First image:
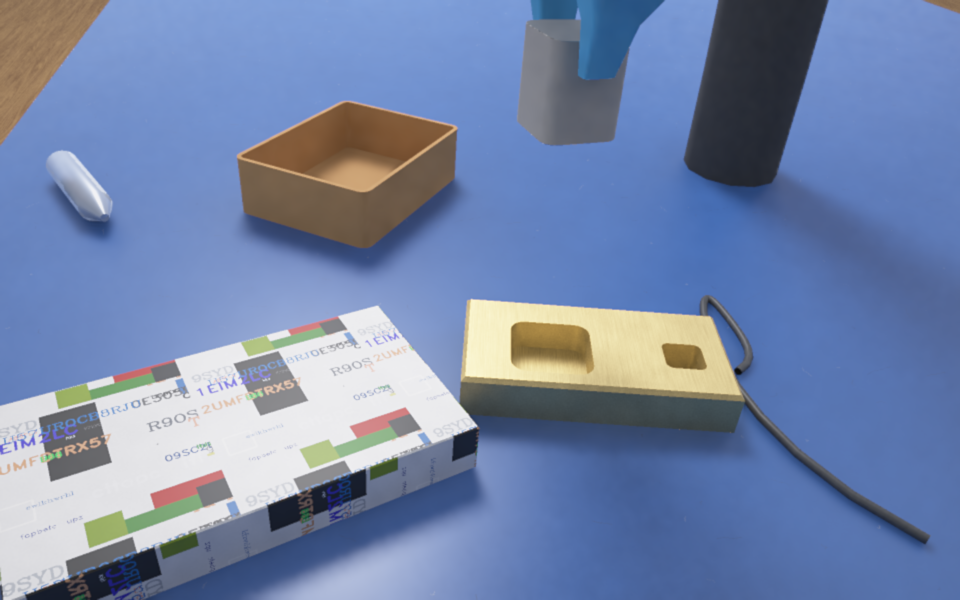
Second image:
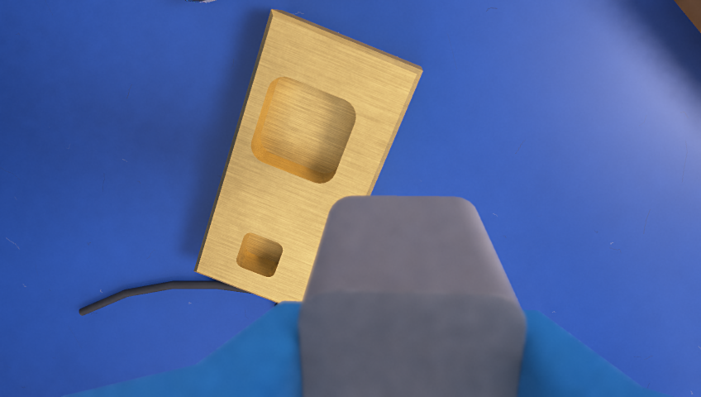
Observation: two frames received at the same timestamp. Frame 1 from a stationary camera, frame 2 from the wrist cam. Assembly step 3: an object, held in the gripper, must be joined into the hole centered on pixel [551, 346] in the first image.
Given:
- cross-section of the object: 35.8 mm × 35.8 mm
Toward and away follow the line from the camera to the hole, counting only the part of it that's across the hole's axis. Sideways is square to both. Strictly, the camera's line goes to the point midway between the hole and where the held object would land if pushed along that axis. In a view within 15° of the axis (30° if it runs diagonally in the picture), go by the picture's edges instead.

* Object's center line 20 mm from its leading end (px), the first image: (570, 84)
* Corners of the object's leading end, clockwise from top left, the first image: (512, 118), (582, 113), (619, 141), (544, 146)
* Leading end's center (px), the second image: (401, 263)
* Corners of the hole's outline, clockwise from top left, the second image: (273, 71), (361, 106), (329, 188), (246, 156)
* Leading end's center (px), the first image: (564, 129)
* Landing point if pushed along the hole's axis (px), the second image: (400, 164)
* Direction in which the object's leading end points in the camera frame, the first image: [-0.07, 0.84, 0.54]
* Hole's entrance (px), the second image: (302, 131)

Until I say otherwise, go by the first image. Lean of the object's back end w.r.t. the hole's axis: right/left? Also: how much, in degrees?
0°
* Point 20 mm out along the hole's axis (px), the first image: (556, 311)

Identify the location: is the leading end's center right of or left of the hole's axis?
Left

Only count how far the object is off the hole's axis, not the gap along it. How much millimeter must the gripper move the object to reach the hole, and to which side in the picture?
7.6 mm to the right
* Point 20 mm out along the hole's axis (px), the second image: (292, 143)

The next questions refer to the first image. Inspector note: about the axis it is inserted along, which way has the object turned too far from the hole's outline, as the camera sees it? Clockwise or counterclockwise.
counterclockwise

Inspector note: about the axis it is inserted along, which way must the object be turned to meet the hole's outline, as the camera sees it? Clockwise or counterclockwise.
clockwise

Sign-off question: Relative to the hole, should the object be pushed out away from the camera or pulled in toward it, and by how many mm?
In toward the camera, 42.4 mm

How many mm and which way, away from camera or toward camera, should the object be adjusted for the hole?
42.4 mm toward the camera.
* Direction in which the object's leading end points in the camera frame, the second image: [0.07, -0.35, 0.93]
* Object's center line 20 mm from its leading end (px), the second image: (404, 308)
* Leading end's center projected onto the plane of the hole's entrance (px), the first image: (542, 295)

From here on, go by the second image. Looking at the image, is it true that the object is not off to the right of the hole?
No

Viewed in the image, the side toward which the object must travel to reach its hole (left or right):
Left
